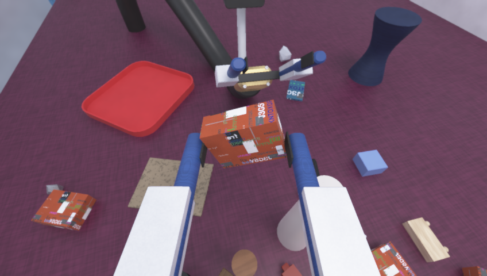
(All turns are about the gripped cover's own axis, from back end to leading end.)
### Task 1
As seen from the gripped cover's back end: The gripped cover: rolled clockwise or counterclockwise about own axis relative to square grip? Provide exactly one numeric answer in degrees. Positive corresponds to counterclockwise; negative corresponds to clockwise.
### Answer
18
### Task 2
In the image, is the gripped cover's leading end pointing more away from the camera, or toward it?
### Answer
Away
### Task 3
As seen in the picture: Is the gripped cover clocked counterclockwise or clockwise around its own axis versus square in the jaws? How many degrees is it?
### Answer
18 degrees counterclockwise
